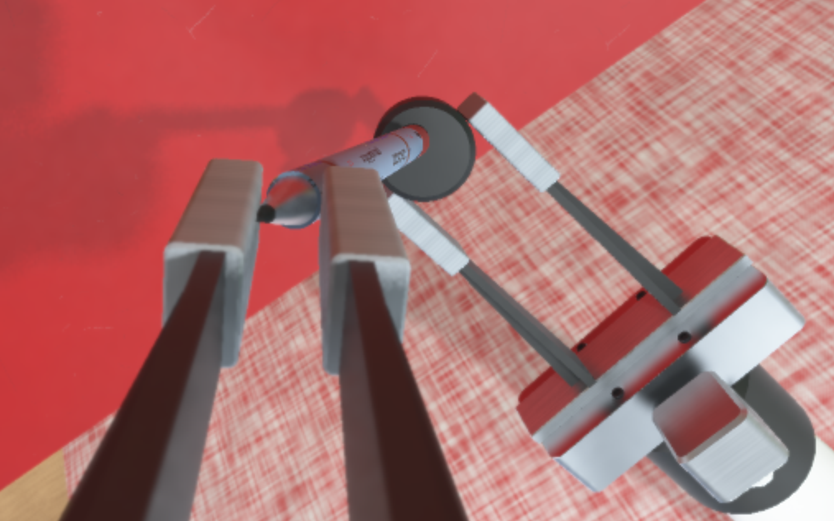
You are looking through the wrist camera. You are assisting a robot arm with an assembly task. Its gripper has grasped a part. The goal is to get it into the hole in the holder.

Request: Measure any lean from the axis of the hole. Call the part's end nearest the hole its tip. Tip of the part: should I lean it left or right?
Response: Left.

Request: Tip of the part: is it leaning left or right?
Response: Right.

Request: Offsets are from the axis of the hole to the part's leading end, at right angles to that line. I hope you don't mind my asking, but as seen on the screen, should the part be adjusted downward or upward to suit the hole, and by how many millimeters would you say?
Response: Downward, 2 mm

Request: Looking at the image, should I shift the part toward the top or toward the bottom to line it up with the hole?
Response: Shift it toward the bottom of the image.
